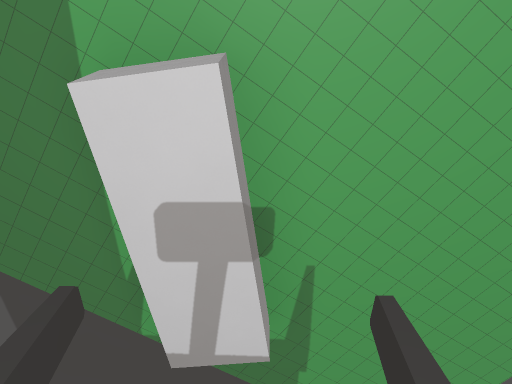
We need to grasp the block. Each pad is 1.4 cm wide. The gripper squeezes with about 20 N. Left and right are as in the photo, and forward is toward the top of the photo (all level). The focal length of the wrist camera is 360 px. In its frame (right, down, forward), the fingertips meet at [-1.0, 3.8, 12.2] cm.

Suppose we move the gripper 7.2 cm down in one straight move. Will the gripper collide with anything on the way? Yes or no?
Yes

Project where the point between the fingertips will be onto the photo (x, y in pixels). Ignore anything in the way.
[239, 199]
